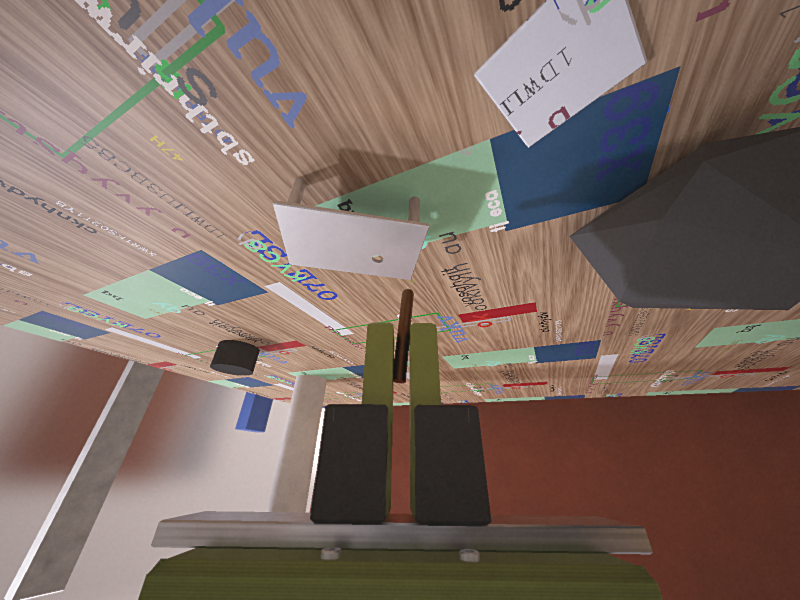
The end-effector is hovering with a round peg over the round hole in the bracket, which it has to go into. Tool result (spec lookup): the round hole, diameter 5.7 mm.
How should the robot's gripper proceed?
Tilt the round peg's rear end 3° right, pivoting on its tip. Shift the round peg 15 mm left and 1 mm closer to the camera. Then guide it straight in.
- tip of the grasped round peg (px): [408, 289]
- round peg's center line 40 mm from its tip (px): [399, 378]
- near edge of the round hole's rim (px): [377, 255]
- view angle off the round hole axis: 52°
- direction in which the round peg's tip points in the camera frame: [0.10, -0.87, 0.49]
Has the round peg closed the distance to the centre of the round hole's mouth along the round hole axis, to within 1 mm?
no
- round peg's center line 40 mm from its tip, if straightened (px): [404, 378]
